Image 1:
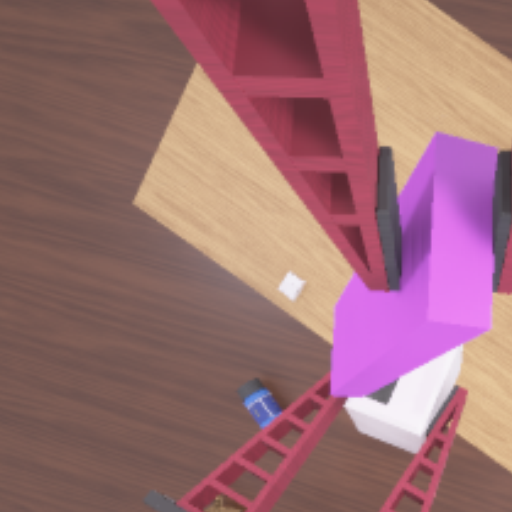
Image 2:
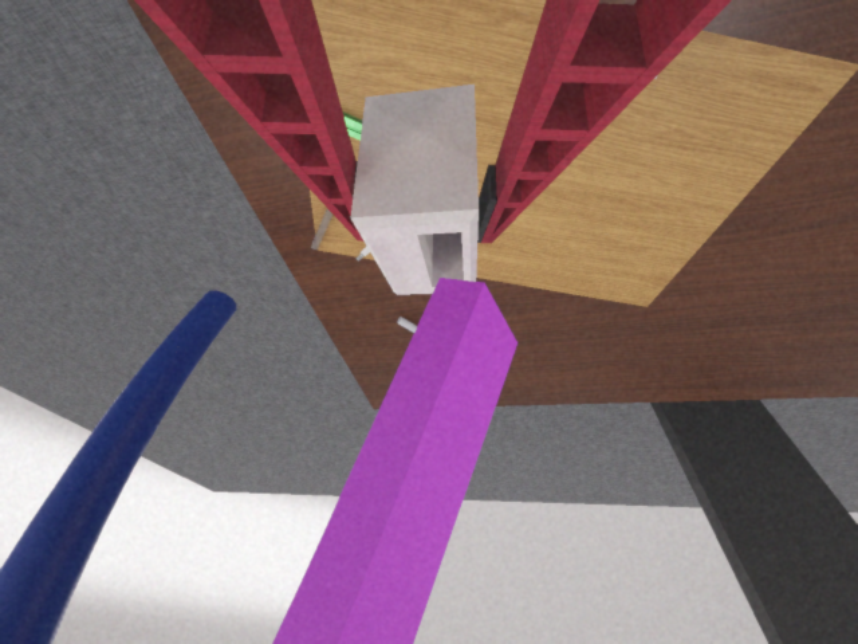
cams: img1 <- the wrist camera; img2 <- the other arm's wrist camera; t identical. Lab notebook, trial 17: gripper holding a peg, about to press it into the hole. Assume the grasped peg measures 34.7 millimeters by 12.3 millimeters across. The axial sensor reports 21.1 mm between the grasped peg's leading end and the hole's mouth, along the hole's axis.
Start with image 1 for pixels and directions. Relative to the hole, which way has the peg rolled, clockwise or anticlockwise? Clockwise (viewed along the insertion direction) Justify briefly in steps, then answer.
Across its tip, its midline runs from (332, 350) to (364, 354)
Matched to the hole, that would run from (333, 344) to (362, 359)
So it's rolled about 21° anticlockwise
Answer: anticlockwise
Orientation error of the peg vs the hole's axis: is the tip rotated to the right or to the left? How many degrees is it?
15° left
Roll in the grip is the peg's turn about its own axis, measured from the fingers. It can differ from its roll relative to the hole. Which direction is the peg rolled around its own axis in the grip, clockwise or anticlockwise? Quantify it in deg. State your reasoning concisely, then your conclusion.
Across its tip, its midline runs from (332, 350) to (364, 354)
Square in the fingers, that would run from (332, 351) to (364, 353)
So it's rolled about 2° clockwise
Answer: 2° clockwise
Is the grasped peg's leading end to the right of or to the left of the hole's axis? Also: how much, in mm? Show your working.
Tip at (348, 352), hole at (390, 363)
Gap along the axis ≈ 21.1 mm
Pushed straight in, it lands at (356, 371)
Its miss has a component of 34.1 px to the left
Scale that way ≈ 2.36 px/mm
Offset = 34.1 / 2.36 = 14.4 mm
Answer: 14.4 mm left
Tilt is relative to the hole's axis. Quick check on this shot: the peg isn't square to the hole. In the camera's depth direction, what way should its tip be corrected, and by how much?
Toward the camera, 16°
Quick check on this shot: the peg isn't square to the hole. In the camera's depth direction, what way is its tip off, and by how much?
Away from the camera, 16°
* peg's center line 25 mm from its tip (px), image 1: (361, 339)
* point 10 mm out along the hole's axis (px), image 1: (387, 355)
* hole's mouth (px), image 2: (444, 264)
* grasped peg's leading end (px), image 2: (483, 314)
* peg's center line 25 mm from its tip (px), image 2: (450, 397)
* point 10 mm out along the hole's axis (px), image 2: (444, 291)
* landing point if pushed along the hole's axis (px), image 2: (480, 248)
